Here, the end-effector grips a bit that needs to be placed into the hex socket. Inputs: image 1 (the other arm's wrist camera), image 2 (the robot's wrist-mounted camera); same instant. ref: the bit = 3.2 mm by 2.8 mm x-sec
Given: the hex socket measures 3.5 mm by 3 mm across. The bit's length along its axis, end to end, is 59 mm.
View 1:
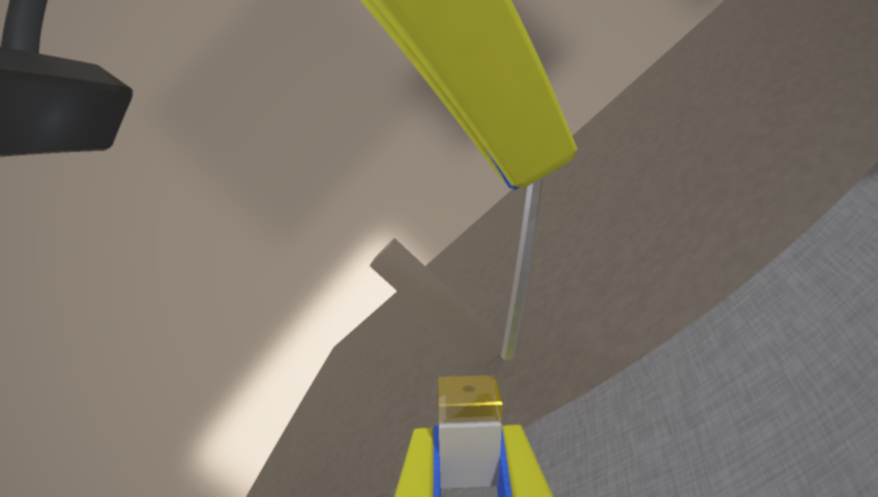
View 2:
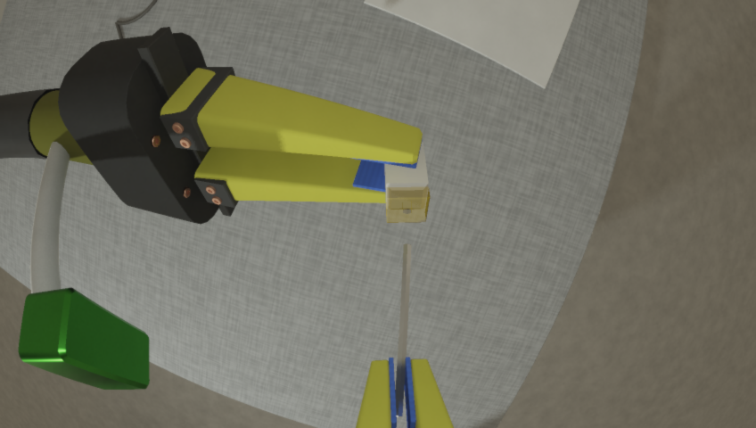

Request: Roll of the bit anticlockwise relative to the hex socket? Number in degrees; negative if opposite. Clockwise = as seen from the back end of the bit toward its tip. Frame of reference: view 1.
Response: 0
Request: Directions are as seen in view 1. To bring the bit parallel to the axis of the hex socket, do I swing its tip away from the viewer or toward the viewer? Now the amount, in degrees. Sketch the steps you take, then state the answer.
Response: If it were straight, the bit would be seen about 64° from end-on
It's seen about 61° from end-on
Its back end leans 64 - 61 = 3° toward the viewer, so its tip points away from the viewer
Answer: 3° toward
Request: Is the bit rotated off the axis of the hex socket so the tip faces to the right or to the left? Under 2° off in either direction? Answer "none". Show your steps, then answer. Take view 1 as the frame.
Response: Tip at (507, 357)
30 mm back along its center line: (527, 236)
If it were straight, that would be at (509, 233)
The difference has a component of 17.6 px to the right
At about 4.54 px/mm, that's 17.6 / 4.54 = 3.9 mm
Its back end leans asin(3.9 / 30) = 7° that way, so its tip points to the left
Answer: left
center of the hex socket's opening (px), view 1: (468, 388)
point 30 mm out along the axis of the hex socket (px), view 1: (468, 270)
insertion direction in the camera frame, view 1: [0.03, 0.98, 0.19]
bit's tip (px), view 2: (407, 245)
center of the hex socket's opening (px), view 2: (407, 211)
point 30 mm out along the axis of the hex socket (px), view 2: (412, 292)
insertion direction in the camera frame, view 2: [-0.01, -0.82, 0.57]
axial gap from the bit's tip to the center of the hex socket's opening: 8.1 mm
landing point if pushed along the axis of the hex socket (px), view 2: (406, 225)
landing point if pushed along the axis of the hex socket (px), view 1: (506, 387)
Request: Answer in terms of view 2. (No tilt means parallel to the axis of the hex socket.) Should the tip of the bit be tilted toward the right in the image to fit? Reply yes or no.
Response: no
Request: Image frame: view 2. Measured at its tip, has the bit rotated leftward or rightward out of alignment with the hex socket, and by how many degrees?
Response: Rightward, 6°
